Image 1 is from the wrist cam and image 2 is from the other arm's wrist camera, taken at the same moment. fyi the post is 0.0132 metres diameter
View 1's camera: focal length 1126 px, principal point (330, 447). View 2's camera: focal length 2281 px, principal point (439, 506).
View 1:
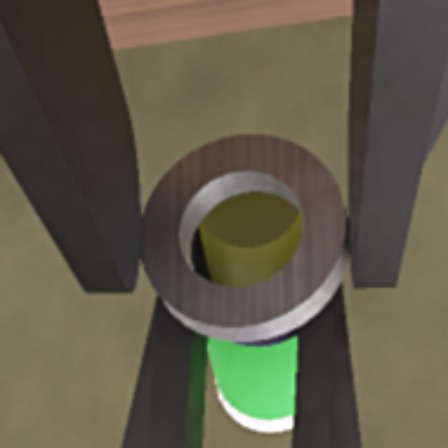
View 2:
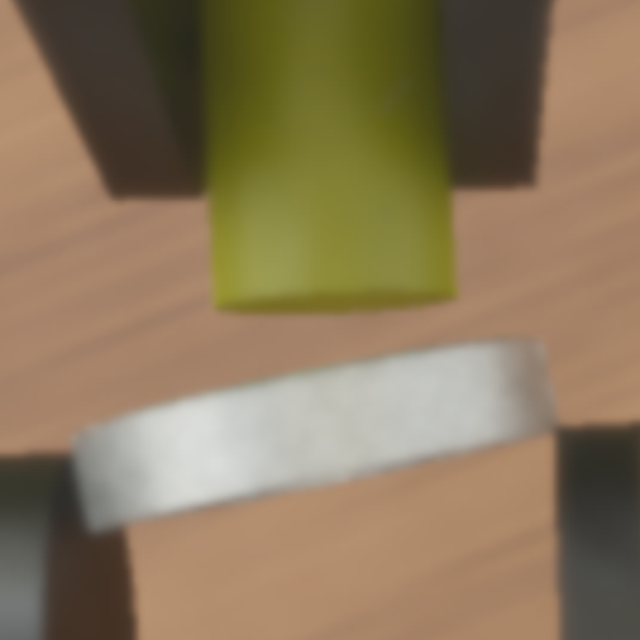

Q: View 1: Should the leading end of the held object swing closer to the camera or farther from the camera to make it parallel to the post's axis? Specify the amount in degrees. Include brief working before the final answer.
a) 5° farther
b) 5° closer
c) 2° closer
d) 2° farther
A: Leading end at (250, 246)
10 mm back along its center line: (230, 206)
If it were straight, that would be at (244, 207)
The difference has a component of 2.9 px farther from the camera
At about 8.4 px/mm, that's 2.9 / 8.4 = 0.3 mm
Its rear end leans asin(0.3 / 10) = 2° that way, so its leading end points closer to the camera
=> d
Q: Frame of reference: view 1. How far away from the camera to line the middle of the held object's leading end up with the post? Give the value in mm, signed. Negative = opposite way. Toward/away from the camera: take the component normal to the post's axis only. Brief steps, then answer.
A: View 1: leading end at (250, 246), post at (247, 198)
View 2: leading end at (307, 387), post at (335, 303)
Let g be the gap along the axis, d the offset away from view 1's camera, and s the offset to the right in view 1
s ≈ -0.5 mm
In view 1 it looks -5.5 mm out along the axis: 0.46 g + 0.89 d = -5.5
In view 2 it looks 4.1 mm out along the axis: 1.0 g + 0.09 d + 0.02 s = 4.1
Solving: g = 4.9 mm, d = -8.7 mm
=> +8.7
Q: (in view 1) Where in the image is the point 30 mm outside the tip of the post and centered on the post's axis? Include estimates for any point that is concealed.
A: (228, 53)
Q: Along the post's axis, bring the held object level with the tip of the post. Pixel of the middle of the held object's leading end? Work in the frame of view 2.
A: (302, 288)
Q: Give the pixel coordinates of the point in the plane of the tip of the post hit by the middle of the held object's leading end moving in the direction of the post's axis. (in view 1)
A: (252, 264)
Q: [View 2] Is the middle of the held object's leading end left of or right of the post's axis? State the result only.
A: left
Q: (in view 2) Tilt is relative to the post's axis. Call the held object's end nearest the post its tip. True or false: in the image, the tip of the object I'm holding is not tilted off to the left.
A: False
